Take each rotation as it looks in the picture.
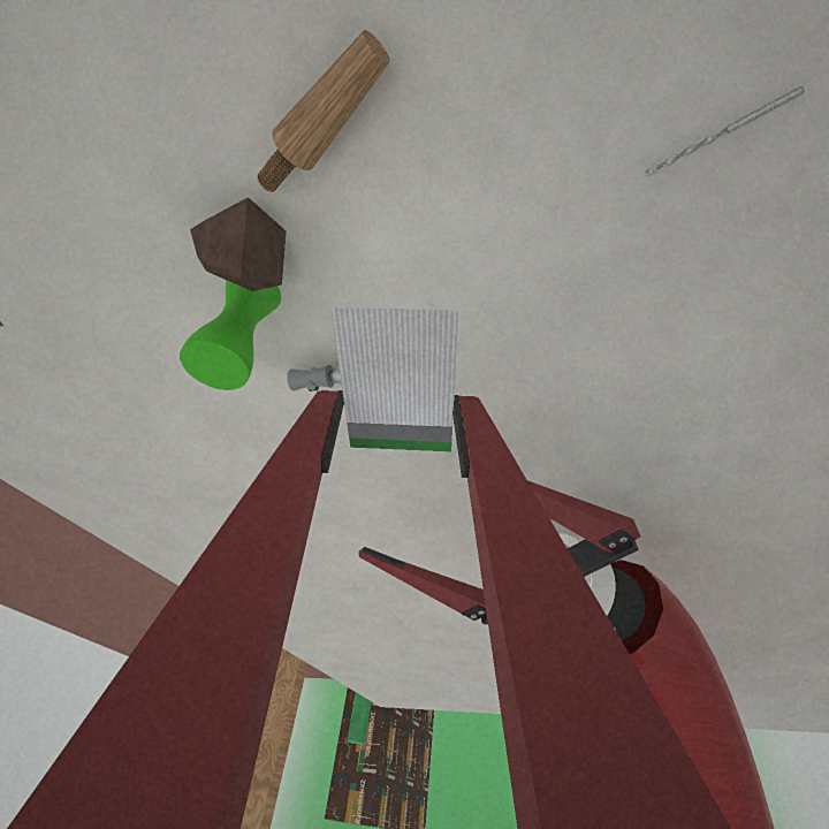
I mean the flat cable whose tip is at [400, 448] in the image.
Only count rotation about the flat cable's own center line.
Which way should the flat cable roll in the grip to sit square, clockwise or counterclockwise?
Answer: Counterclockwise
